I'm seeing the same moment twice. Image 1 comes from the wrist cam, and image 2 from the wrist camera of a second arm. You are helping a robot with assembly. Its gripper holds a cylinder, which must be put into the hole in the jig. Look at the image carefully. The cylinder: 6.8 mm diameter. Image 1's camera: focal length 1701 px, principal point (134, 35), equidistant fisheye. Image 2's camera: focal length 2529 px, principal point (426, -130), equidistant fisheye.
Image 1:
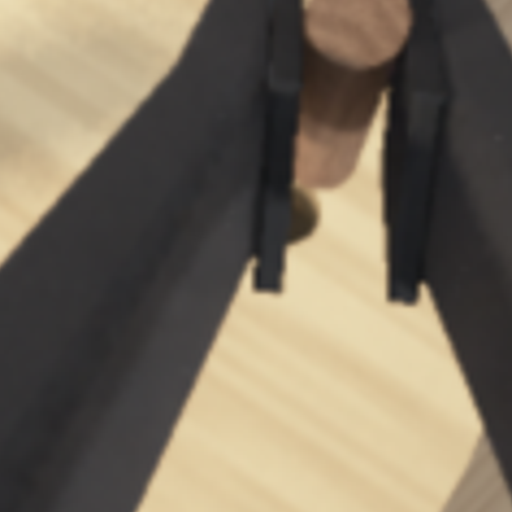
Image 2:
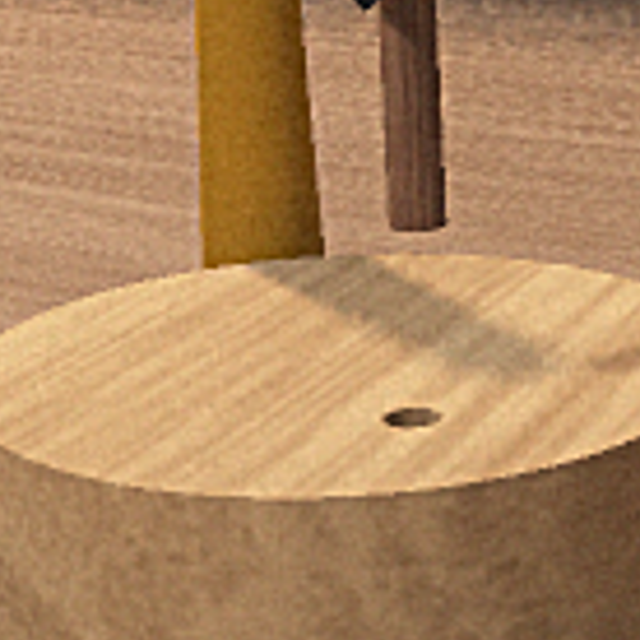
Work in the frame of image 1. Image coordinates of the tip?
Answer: (322, 154)
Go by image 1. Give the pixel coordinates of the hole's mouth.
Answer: (287, 211)
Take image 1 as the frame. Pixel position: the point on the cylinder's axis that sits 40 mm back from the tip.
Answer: (350, 45)
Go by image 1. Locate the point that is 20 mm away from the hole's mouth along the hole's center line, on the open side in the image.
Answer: (293, 177)
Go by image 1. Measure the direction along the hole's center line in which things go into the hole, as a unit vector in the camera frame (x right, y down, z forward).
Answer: [0.06, 0.26, 0.97]
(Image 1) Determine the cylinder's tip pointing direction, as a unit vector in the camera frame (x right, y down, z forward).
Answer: [0.06, 0.26, 0.97]
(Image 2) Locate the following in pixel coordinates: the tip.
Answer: (417, 225)
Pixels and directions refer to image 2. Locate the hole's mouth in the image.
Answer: (412, 417)
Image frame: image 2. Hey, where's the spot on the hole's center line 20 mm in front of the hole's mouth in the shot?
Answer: (404, 258)
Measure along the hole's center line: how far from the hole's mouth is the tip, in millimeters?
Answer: 24.6 mm
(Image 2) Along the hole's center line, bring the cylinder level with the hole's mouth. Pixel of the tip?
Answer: (427, 423)
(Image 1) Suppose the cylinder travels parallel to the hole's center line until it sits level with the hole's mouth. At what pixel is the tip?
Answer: (310, 198)
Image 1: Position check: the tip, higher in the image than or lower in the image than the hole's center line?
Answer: Higher
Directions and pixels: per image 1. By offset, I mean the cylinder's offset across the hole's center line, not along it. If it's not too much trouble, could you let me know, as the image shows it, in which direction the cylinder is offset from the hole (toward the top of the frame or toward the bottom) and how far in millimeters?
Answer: Toward the top of the frame, 1.3 mm
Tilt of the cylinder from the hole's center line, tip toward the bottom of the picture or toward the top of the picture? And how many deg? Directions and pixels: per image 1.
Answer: 0°
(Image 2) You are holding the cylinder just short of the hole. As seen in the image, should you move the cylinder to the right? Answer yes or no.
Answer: No
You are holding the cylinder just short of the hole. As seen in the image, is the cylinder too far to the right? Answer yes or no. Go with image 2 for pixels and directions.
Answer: Yes
